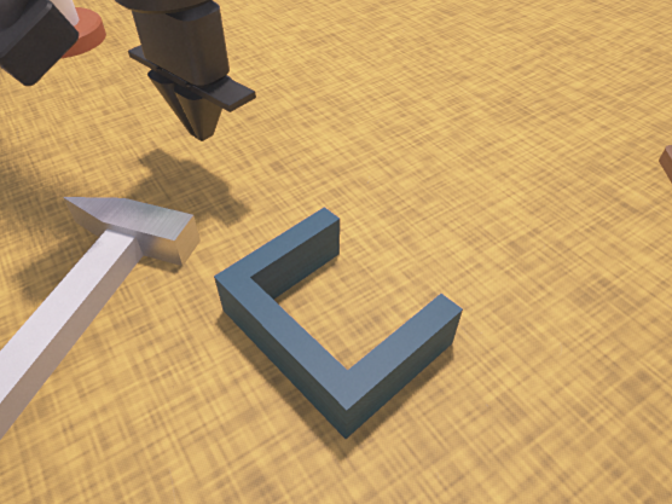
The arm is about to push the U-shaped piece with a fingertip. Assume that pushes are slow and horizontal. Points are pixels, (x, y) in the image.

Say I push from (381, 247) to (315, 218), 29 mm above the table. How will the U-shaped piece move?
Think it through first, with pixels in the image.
In the image, it goes mostly left.
The center of mass is at (319, 320). Projected to the push's height, it's at (318, 308).
The push's line passes above the center of mass.
Pushing left, above the center of mass, turns it counterclockwise.
Answer: It slides, and turns counterclockwise by about 15° (seen from above).
